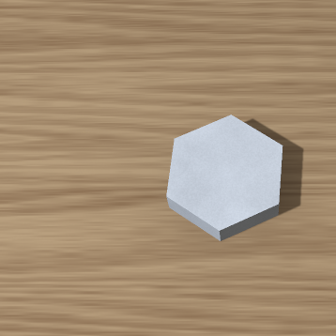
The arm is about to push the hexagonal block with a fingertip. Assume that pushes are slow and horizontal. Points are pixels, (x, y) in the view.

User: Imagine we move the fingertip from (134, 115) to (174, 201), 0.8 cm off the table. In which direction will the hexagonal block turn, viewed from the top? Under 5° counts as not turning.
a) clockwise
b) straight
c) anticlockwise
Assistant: c
